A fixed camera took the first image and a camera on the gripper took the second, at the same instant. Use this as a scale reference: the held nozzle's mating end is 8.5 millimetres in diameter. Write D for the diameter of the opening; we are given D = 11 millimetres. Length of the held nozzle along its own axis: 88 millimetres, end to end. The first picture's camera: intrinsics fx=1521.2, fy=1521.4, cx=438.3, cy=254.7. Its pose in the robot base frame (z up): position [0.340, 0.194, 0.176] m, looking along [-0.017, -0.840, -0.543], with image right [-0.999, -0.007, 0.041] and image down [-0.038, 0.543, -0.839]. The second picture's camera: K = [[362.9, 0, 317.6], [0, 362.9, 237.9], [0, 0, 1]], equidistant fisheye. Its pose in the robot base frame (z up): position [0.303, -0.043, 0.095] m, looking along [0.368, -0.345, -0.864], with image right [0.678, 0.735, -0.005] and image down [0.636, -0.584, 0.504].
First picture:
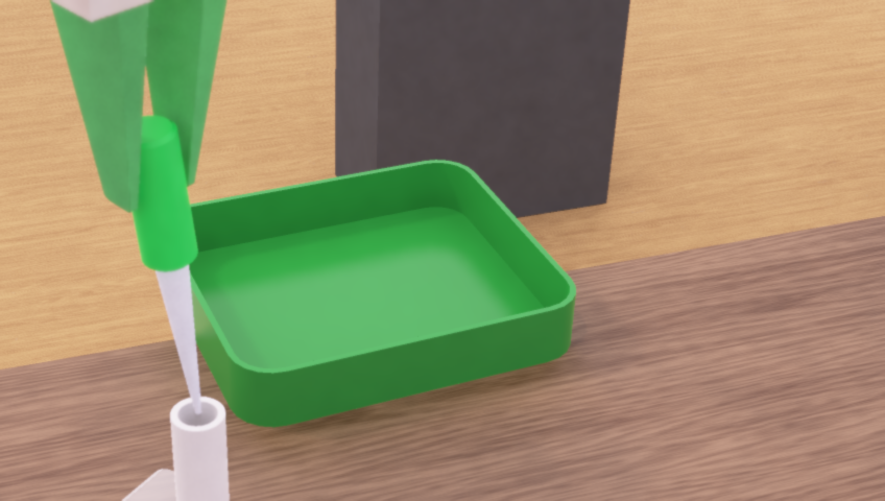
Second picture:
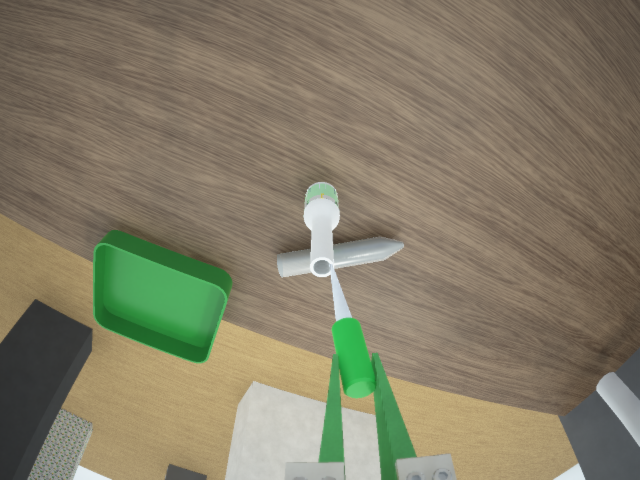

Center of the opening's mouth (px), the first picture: (197, 413)
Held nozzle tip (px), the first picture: (198, 411)
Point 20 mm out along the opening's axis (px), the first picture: (194, 354)
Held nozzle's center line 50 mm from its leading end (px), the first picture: (170, 260)
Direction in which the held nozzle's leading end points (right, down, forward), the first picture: [0.04, 0.79, 0.61]
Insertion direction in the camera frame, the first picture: [-0.04, 0.84, 0.54]
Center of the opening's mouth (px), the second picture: (322, 267)
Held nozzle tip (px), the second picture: (331, 265)
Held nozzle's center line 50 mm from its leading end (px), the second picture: (345, 325)
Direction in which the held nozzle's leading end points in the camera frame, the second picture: [-0.11, -0.51, 0.86]
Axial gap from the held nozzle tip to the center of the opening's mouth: 7.5 mm
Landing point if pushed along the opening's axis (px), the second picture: (330, 257)
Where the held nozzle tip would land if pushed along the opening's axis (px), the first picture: (199, 434)
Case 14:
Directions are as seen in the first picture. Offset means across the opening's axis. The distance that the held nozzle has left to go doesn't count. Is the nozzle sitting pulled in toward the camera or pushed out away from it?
Pulled in toward the camera, 8.6 mm.
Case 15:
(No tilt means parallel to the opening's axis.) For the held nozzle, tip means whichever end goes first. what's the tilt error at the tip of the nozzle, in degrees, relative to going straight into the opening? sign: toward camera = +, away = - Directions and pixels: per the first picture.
-4°
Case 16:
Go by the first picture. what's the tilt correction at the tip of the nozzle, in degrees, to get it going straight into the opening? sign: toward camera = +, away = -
+4°
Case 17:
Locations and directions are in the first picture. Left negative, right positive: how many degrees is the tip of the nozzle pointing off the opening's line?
5°
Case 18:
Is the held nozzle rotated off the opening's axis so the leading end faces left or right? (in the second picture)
Left
